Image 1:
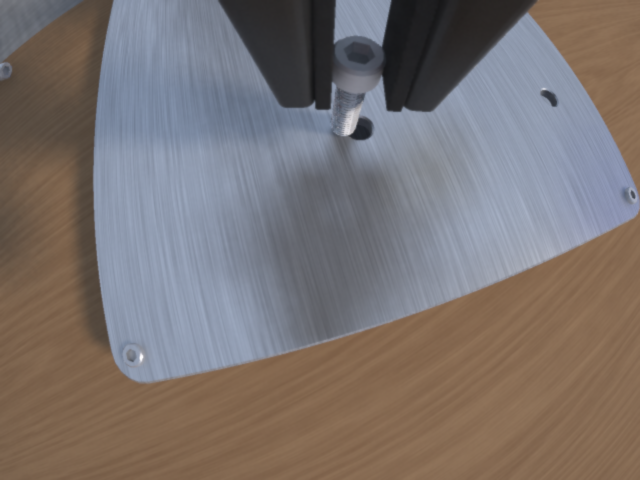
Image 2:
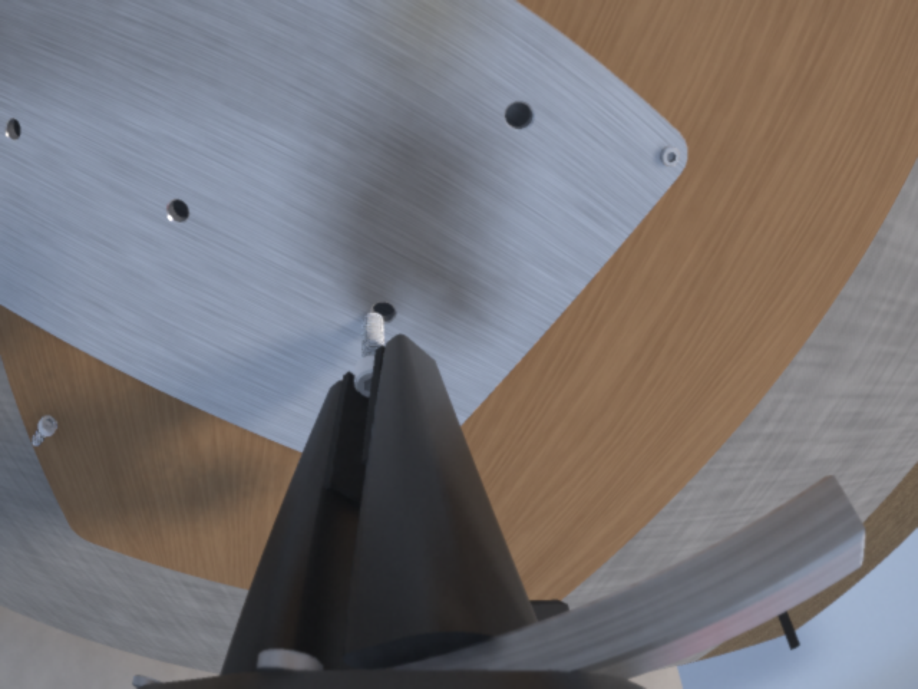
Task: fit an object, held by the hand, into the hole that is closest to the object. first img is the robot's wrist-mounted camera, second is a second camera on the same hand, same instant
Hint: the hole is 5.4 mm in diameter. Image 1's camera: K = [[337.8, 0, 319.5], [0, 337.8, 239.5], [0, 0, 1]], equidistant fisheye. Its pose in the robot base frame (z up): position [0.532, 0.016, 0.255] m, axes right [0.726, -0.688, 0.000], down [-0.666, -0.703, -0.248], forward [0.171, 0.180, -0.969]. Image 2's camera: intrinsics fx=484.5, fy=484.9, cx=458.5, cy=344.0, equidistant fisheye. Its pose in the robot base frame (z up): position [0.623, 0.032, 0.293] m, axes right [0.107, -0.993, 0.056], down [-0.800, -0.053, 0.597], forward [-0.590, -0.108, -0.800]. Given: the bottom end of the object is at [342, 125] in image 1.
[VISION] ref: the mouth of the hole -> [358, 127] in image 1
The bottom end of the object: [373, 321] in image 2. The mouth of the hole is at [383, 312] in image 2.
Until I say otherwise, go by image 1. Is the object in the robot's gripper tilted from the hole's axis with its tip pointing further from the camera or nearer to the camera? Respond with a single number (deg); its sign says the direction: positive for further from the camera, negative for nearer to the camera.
5
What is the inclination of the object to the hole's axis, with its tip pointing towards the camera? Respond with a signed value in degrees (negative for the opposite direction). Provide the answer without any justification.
-5
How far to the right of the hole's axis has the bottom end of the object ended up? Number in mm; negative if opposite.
-3.1
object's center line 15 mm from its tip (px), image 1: [353, 79]
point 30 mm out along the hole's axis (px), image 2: [371, 404]
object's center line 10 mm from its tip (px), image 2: [373, 348]
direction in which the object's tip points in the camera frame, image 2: [-0.15, -0.62, 0.77]
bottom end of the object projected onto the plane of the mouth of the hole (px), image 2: [373, 320]
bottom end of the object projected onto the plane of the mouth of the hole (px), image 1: [342, 126]
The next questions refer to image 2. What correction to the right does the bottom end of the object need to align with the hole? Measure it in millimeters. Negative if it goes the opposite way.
2.1
